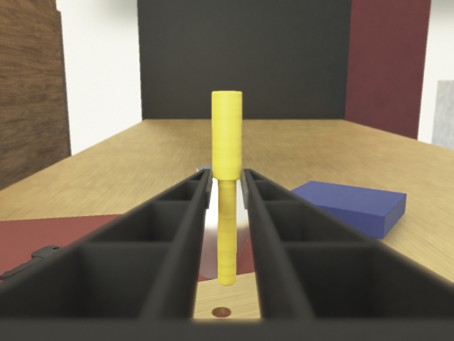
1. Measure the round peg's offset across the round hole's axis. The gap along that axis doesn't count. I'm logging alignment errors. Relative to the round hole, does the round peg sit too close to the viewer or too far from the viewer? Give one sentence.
It sits too far from the viewer.
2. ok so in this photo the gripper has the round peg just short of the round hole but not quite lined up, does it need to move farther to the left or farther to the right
farther to the left
